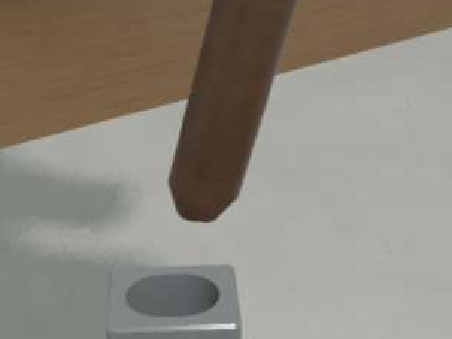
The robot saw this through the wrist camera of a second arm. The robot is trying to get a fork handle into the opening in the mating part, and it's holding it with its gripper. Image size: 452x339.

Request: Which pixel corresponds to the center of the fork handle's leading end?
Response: (196, 211)
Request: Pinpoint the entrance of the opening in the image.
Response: (172, 294)
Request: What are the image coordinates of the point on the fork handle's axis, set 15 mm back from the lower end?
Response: (224, 111)
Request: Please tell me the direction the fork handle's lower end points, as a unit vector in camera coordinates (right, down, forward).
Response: [-0.20, 0.80, 0.57]
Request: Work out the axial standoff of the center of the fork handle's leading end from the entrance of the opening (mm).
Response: 10.2
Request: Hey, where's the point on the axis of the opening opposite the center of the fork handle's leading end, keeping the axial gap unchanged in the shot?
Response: (170, 225)
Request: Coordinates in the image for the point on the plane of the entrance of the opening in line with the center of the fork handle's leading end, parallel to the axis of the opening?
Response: (198, 280)
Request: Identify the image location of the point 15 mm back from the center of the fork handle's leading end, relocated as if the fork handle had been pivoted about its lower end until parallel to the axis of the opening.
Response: (194, 101)
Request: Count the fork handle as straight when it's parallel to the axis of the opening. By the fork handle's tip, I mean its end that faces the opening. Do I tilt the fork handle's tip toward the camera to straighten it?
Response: Yes.
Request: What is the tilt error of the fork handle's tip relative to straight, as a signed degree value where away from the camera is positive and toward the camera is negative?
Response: +8°
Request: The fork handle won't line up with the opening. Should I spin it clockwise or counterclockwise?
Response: Spin it 10° clockwise.
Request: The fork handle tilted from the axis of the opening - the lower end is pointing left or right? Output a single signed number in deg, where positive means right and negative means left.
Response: -13
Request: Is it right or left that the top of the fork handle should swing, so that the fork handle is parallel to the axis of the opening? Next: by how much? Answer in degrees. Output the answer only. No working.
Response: 13° left
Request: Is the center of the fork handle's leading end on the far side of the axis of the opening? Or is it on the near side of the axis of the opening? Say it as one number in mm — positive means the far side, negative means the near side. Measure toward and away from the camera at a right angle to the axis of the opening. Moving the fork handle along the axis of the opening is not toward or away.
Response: 3.0
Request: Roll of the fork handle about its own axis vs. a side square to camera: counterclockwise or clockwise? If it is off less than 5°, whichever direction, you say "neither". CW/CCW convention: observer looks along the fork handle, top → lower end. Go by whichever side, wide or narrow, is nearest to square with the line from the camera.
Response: counterclockwise
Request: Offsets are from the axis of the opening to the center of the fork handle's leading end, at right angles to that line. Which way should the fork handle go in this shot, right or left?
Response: It should go left.
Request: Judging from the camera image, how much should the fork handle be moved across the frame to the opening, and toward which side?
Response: 3.3 mm toward the left
